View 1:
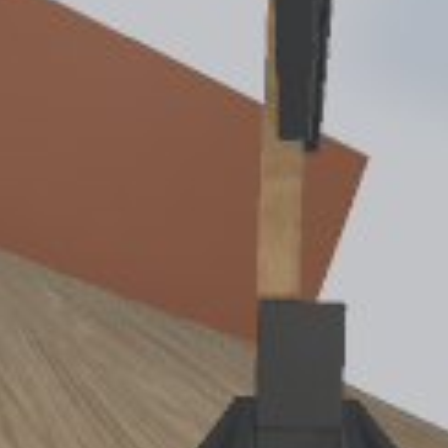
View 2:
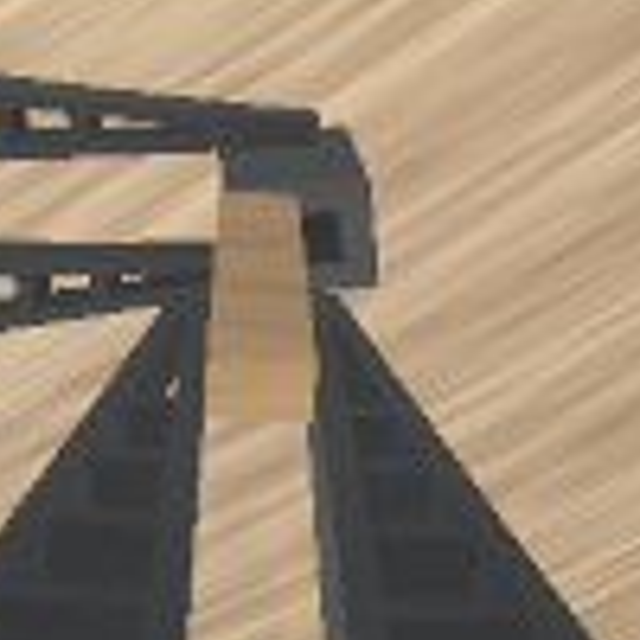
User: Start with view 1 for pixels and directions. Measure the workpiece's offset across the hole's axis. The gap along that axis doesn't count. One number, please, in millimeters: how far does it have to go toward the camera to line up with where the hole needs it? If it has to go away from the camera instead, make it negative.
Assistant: -4.4 mm
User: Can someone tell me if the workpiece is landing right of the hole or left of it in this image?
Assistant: It's landing left of it.
